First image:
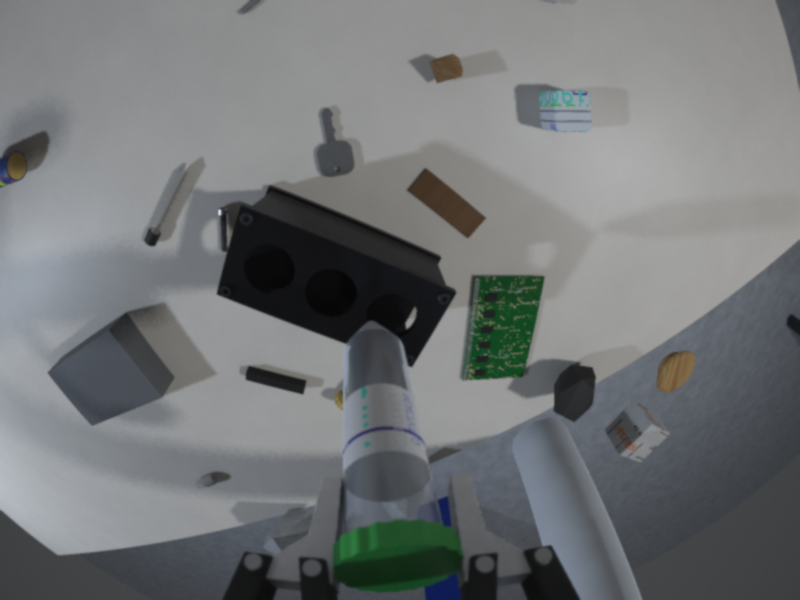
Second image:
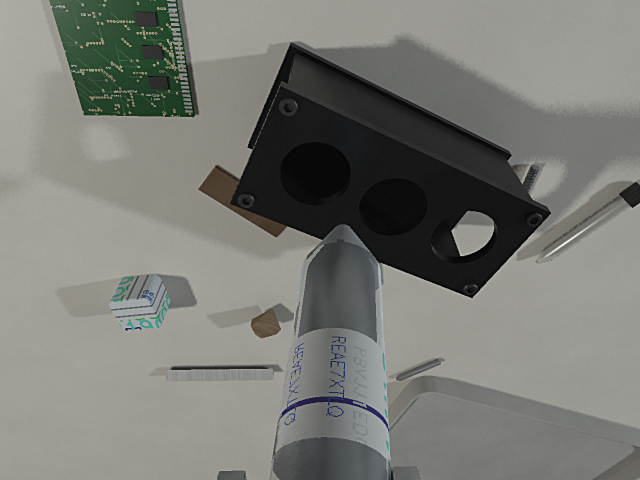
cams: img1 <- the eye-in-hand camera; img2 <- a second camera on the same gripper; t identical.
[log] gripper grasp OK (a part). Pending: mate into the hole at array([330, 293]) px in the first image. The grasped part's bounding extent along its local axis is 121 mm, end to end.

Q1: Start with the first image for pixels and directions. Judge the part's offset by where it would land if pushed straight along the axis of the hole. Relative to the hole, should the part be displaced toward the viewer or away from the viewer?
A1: Toward the viewer
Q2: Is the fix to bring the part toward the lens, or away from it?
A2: Toward the lens, 2.4 mm.
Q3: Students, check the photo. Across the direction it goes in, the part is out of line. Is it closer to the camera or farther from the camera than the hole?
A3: Farther
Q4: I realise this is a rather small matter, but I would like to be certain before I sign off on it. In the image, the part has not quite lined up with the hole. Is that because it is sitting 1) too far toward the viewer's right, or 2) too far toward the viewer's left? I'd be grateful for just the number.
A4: 1
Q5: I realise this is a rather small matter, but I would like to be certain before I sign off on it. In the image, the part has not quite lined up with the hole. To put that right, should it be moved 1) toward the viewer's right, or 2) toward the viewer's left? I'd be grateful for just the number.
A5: 2
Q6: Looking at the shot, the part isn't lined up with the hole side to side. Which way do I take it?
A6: Left
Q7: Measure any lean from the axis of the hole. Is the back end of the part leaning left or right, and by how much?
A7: Right, 3°
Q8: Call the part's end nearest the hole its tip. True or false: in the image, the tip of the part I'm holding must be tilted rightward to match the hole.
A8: True
